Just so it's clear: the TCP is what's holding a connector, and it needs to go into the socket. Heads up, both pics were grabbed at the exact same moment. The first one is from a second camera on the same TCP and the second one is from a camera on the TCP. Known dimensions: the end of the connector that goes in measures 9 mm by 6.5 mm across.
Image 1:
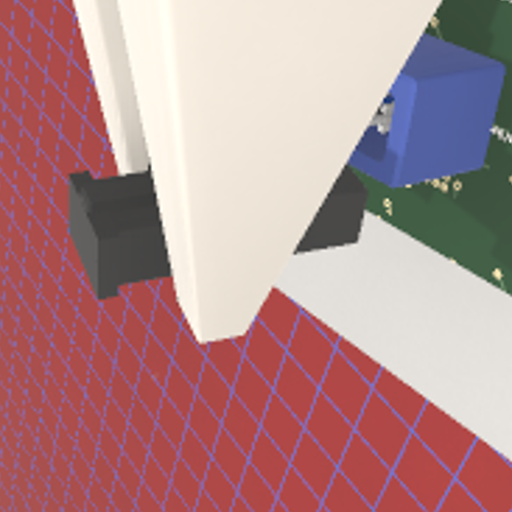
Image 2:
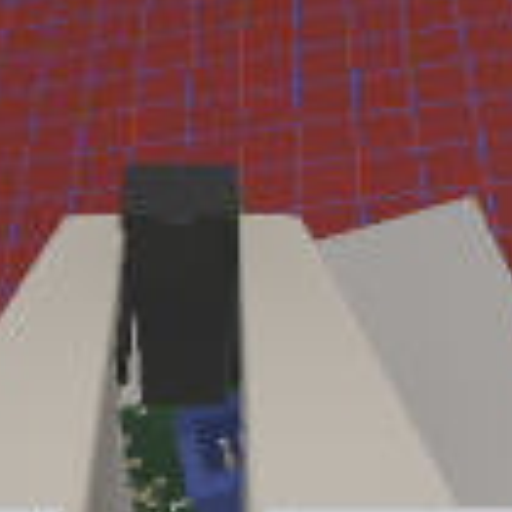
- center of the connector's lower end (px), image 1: (344, 191)
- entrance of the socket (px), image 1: (356, 114)
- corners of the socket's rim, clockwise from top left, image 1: (331, 65), (396, 95), (383, 164), (321, 131)
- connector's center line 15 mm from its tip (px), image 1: (198, 216)
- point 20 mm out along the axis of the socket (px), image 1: (186, 146)
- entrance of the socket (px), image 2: (240, 437)
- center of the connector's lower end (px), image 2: (184, 382)
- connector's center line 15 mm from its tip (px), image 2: (182, 280)
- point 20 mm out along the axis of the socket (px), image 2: (198, 323)
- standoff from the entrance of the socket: 3.8 mm
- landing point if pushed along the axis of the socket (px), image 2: (193, 402)
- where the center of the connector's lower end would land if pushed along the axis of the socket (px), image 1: (375, 184)
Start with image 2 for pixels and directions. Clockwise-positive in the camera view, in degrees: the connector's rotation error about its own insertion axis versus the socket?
10°
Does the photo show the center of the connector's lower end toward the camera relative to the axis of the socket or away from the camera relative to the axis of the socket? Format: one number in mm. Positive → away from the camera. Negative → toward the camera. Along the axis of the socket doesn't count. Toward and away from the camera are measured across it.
6.4
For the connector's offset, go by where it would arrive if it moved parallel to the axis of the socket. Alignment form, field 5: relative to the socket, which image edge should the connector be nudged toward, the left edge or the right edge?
Right edge
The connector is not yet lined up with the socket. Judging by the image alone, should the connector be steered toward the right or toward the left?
Toward the right
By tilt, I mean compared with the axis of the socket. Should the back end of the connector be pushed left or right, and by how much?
Left, 14°
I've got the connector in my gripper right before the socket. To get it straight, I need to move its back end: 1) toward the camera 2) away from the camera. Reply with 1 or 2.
1
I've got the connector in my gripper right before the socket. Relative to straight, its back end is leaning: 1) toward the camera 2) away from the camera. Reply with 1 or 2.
2
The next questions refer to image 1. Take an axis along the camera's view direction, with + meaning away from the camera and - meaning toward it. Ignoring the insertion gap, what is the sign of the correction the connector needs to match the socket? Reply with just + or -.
+
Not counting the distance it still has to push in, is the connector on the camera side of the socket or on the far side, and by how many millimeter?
On the camera side, 0.9 mm.
